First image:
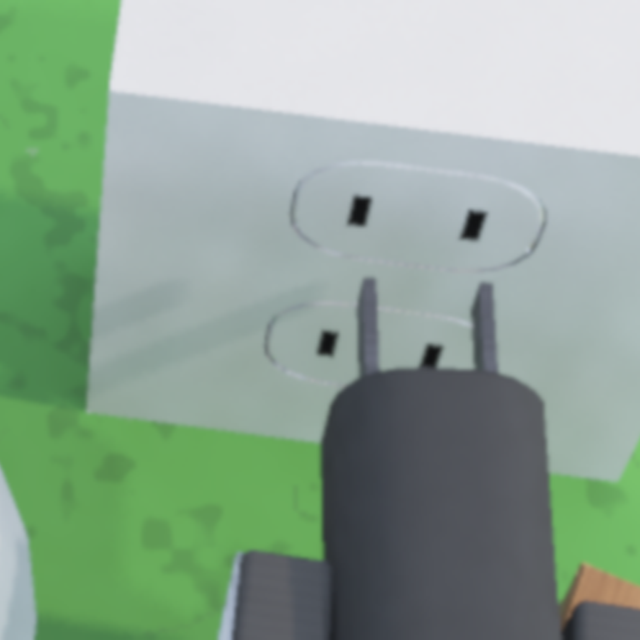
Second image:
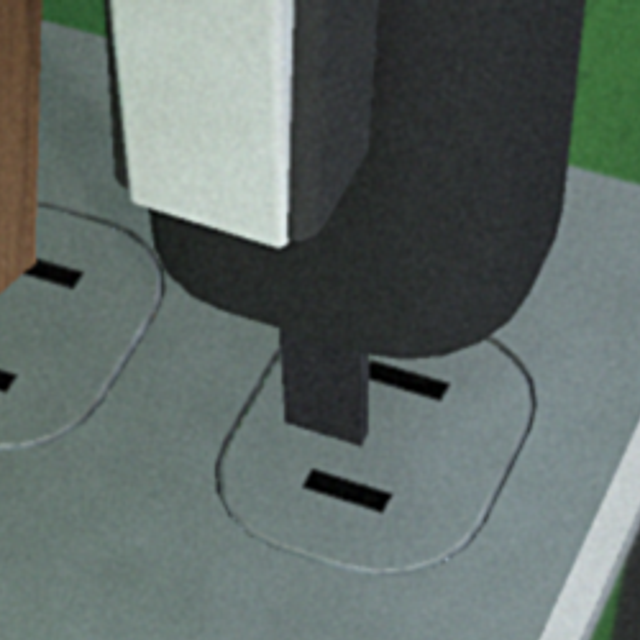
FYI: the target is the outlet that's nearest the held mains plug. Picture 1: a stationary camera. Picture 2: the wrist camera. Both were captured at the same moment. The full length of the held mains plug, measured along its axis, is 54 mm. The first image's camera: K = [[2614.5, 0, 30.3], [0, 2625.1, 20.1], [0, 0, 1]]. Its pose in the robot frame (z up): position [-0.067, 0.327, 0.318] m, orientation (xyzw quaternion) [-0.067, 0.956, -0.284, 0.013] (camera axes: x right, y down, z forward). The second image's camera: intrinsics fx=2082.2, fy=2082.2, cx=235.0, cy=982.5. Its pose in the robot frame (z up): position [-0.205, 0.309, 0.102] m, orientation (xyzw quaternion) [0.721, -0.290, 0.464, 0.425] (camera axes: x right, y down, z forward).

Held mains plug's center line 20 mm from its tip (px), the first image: (431, 460)
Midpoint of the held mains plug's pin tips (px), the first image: (423, 291)
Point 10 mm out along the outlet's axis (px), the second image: (381, 342)
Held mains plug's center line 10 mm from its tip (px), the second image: (357, 276)

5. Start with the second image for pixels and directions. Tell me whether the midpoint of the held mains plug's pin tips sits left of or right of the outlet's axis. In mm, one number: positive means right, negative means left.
-2
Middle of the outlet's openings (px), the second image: (377, 434)
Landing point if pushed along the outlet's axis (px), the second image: (355, 442)
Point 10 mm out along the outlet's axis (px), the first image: (411, 298)

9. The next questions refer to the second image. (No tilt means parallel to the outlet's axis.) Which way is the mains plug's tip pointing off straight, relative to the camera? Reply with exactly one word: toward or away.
away
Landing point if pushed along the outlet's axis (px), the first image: (427, 225)
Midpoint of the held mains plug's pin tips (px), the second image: (358, 367)
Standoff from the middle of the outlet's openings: 8 mm
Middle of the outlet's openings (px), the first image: (416, 218)

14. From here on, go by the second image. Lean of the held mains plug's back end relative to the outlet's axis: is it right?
No

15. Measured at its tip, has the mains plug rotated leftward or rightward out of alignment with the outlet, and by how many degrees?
Rightward, 2°

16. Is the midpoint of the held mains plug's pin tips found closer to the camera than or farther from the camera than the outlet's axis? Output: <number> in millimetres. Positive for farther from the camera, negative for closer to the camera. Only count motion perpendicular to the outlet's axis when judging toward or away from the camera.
-1

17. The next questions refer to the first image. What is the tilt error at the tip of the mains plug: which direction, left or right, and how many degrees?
Left, 5°

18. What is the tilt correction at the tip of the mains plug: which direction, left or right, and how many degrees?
Right, 5°
